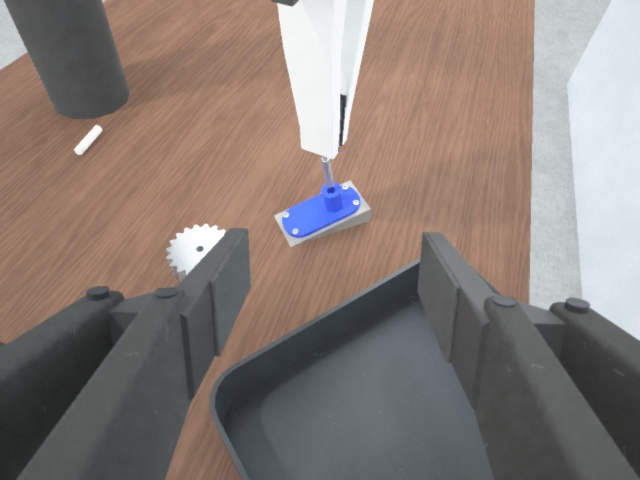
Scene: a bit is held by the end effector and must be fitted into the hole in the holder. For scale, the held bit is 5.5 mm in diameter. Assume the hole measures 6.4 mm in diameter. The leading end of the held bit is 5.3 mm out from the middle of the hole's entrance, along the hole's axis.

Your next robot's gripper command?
It's lined up and straight, so slide it straight in.
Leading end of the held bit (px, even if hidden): (330, 185)
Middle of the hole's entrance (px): (331, 189)
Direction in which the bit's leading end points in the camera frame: [0.15, 0.55, 0.82]
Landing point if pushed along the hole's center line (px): (331, 190)
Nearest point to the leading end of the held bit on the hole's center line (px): (330, 185)
